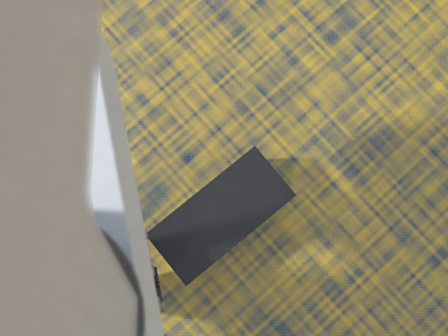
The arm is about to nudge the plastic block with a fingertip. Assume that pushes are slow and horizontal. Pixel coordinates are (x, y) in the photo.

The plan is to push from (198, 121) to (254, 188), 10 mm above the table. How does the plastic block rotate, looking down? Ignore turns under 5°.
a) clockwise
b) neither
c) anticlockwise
a
